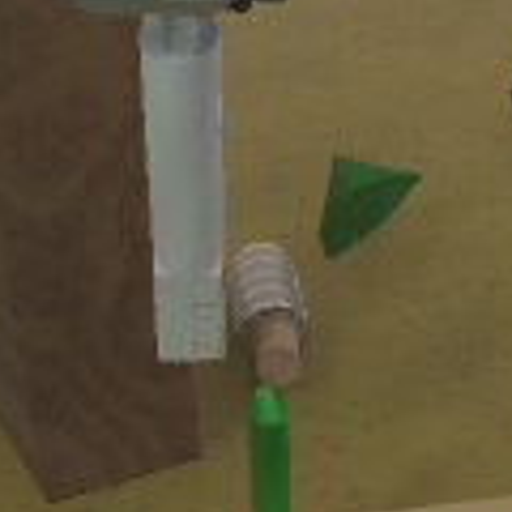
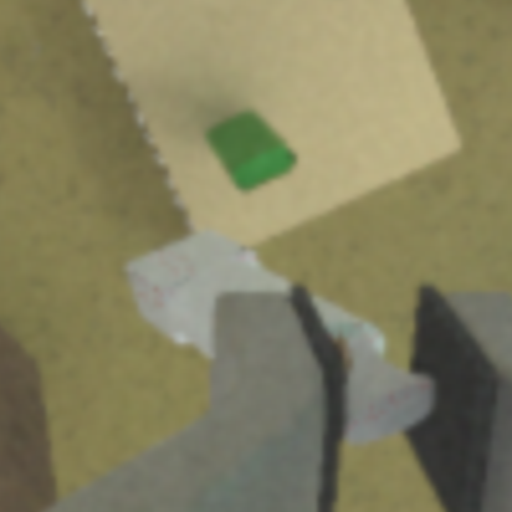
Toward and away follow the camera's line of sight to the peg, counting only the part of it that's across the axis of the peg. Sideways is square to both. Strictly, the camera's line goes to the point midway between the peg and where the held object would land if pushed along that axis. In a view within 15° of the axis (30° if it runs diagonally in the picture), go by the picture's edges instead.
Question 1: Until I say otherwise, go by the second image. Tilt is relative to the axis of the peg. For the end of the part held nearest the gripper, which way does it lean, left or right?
right

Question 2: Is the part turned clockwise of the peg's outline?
Yes.

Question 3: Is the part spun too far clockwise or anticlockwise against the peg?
clockwise

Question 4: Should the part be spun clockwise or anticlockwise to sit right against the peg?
anticlockwise

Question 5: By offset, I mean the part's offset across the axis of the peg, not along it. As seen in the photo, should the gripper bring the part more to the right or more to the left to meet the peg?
It should bring it more to the right.

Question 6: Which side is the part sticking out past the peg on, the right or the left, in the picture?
left

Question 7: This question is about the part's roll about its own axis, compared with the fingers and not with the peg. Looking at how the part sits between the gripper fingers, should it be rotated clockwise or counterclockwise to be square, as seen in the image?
Clockwise

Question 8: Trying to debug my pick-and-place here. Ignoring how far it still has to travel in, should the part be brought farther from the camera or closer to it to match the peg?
Closer
